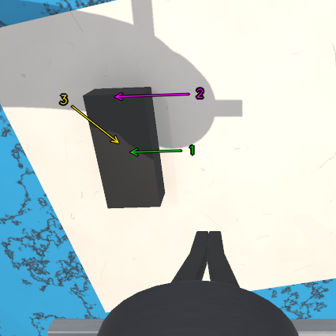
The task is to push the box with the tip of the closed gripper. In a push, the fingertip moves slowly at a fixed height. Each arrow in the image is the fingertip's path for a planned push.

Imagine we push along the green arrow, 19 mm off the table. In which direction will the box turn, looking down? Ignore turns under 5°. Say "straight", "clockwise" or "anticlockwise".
straight
